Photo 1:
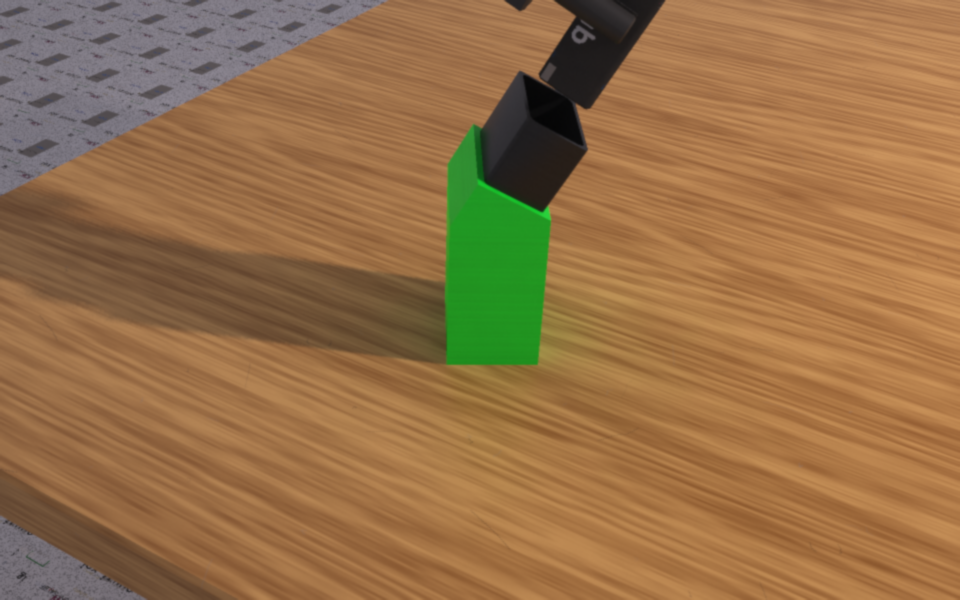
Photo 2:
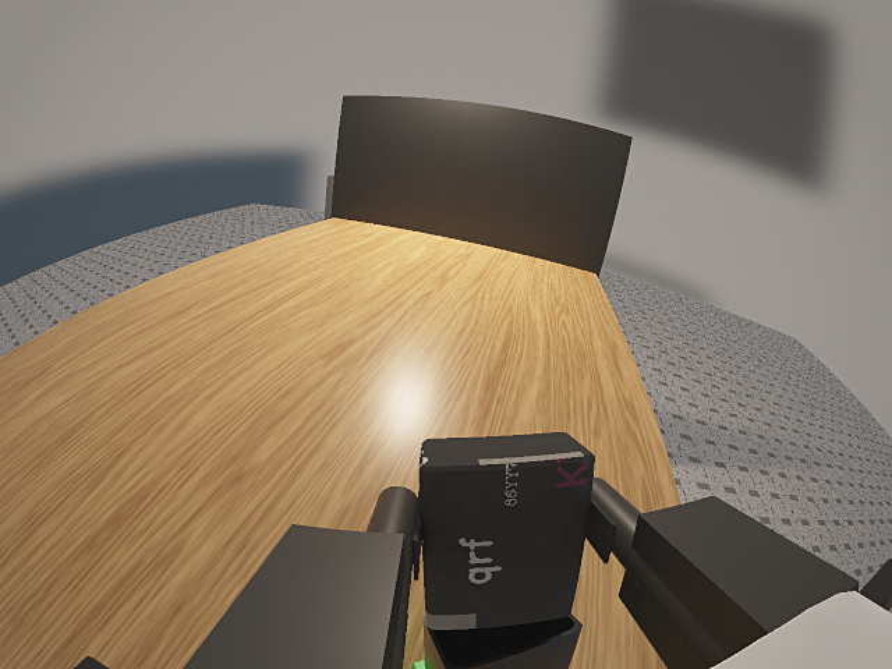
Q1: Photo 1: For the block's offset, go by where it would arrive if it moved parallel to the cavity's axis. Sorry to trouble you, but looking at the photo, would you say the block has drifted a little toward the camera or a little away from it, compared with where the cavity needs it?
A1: away
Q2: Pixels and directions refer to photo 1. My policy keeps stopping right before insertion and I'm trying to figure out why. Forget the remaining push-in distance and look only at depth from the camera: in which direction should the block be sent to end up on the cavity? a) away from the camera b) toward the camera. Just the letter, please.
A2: b
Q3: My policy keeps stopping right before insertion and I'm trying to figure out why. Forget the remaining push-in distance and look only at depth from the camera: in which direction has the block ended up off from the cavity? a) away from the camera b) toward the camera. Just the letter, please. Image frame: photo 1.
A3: a
